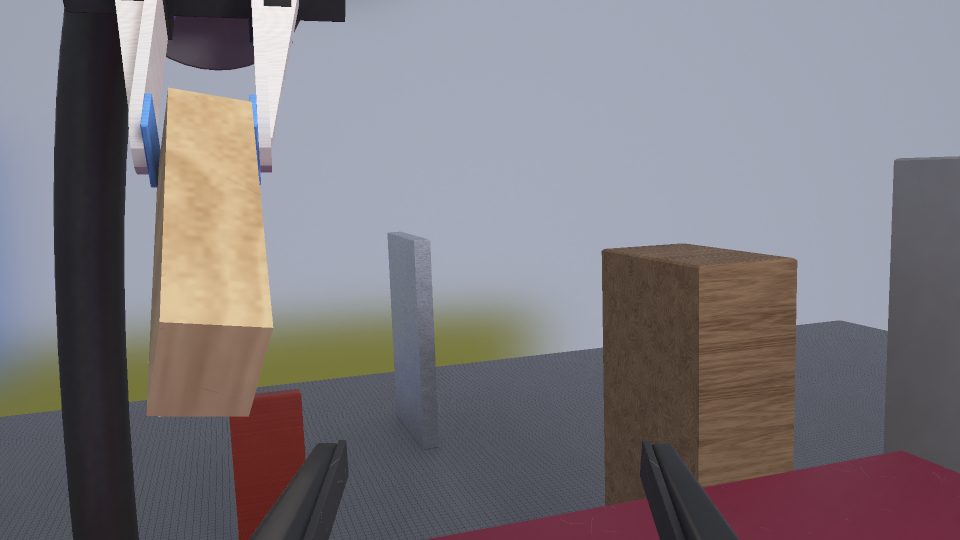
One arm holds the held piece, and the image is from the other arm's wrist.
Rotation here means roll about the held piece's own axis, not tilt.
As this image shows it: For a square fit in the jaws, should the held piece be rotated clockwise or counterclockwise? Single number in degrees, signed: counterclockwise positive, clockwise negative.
12.2
